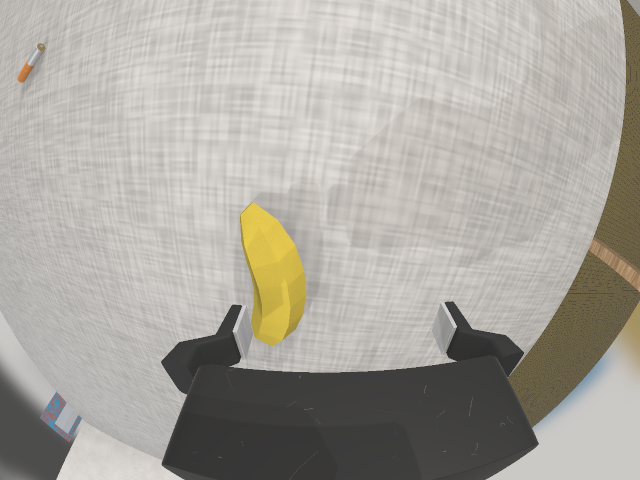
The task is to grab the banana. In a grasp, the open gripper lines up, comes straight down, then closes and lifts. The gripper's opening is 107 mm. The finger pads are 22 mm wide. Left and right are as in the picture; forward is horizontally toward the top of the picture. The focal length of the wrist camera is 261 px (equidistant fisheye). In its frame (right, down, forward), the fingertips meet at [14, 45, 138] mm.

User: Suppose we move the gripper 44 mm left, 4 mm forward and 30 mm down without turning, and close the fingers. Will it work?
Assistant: Yes.
